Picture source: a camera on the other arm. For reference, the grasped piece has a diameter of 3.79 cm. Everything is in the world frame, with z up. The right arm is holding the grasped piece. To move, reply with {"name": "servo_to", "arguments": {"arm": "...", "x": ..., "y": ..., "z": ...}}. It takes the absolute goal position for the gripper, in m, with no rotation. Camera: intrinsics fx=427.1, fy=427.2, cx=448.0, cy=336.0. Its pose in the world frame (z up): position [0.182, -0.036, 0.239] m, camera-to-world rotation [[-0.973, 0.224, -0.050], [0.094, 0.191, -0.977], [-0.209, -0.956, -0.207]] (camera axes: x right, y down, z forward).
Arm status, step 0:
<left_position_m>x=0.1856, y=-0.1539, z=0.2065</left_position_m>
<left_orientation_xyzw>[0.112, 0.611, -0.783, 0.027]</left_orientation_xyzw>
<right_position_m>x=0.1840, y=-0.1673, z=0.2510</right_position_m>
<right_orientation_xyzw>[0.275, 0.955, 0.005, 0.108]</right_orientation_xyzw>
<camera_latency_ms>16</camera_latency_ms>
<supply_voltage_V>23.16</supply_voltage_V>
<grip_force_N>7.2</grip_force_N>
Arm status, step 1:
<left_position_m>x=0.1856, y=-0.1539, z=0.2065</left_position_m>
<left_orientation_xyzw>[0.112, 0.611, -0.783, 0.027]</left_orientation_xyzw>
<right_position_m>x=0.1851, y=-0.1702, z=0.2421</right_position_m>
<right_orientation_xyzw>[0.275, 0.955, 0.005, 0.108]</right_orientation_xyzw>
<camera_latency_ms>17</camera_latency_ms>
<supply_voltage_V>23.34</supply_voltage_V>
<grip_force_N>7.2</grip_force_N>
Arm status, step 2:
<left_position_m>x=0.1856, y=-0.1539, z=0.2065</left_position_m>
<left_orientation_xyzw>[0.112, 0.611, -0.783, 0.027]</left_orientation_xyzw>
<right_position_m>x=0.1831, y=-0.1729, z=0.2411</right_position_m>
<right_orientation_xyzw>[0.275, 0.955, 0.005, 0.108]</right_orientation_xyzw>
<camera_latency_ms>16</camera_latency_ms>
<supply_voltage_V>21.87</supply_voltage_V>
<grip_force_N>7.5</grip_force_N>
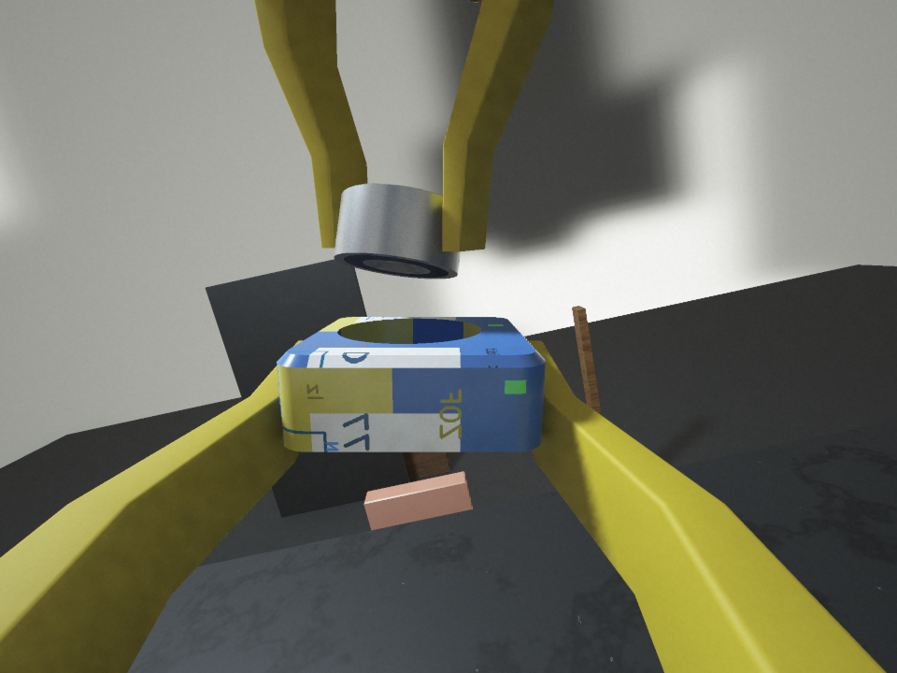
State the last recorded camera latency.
16 ms
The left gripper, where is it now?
x=0.1856, y=-0.1539, z=0.2065
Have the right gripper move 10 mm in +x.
{"name": "servo_to", "arguments": {"arm": "right", "x": 0.1931, "y": -0.1729, "z": 0.2411}}
